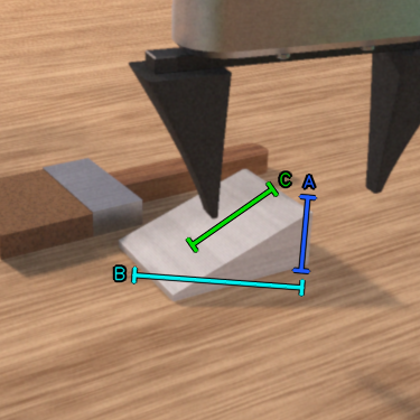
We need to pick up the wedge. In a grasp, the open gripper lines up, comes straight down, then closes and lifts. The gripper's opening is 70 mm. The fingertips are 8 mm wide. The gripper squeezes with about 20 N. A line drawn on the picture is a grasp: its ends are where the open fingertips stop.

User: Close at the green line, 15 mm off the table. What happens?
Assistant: It slips out of the fingers as they lift.
